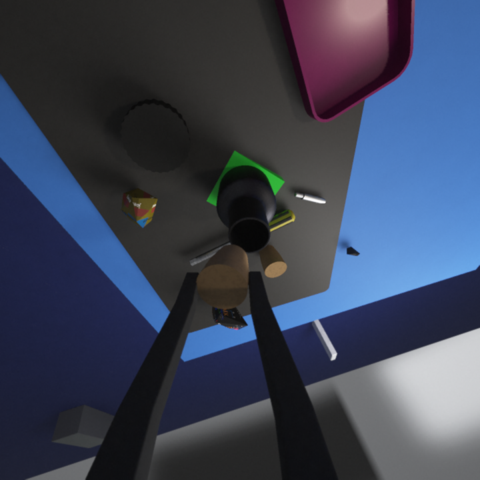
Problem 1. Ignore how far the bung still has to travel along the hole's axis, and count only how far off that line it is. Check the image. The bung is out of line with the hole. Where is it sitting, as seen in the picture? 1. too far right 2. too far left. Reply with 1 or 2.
2
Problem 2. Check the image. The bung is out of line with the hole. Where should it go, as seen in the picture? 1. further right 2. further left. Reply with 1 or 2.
1
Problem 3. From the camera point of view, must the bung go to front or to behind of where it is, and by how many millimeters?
To front, 12 mm
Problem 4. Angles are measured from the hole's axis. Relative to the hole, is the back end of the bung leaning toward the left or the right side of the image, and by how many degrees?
Toward the left side, 8 degrees
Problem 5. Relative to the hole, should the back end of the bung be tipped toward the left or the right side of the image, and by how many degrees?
Toward the right side, 8 degrees
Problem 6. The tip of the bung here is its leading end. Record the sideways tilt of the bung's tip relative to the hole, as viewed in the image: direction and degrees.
Right, 8°
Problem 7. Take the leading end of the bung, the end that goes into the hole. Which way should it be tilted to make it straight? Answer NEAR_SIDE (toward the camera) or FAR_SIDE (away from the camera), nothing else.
NEAR_SIDE
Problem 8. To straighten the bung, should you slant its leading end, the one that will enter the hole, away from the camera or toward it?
toward
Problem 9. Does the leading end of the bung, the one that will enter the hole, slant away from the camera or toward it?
away
